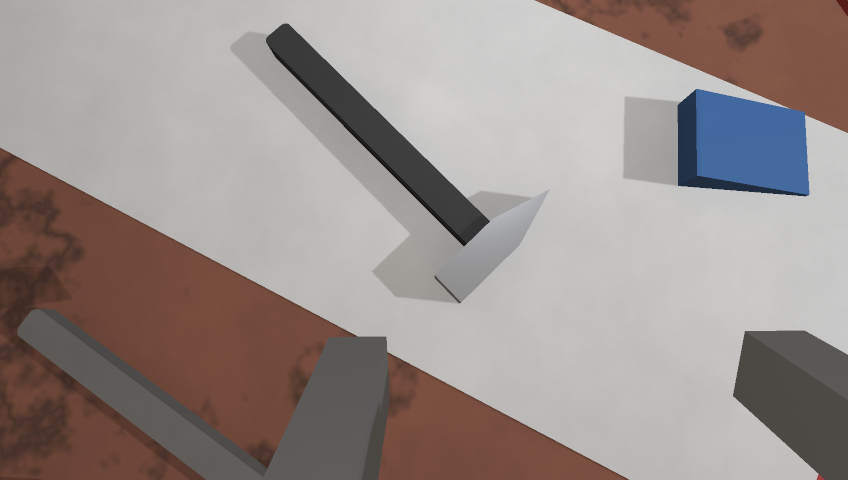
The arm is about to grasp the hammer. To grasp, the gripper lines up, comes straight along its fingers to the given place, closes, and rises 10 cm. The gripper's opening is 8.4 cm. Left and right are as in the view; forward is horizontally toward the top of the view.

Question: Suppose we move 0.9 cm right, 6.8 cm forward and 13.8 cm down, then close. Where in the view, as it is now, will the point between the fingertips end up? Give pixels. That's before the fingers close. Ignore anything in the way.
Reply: [502, 216]

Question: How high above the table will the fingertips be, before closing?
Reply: 1.8 cm

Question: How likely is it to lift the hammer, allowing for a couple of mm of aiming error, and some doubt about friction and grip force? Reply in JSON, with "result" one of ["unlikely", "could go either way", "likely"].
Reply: {"result": "unlikely"}

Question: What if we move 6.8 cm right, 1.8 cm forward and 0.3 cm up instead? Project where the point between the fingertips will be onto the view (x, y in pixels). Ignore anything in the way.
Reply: [843, 287]

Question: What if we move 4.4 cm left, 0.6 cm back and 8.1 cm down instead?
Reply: [402, 358]

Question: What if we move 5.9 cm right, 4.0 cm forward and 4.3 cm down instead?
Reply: [688, 232]

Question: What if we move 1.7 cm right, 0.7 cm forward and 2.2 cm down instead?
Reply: [595, 330]
